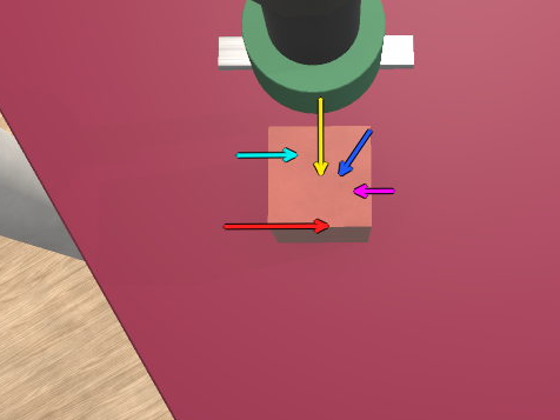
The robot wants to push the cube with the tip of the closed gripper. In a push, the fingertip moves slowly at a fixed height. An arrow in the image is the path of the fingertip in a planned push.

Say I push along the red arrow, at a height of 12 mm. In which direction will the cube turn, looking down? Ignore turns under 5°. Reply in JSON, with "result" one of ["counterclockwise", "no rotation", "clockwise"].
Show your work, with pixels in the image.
The push goes from [225, 226] to [325, 225].
In the image, it goes mostly right.
The center of mass is at [321, 188]. Projected to the push's height, it's at [322, 194].
The push's line passes below the center of mass.
Pushing right, below the center of mass, turns it counterclockwise.
Answer: {"result": "counterclockwise"}
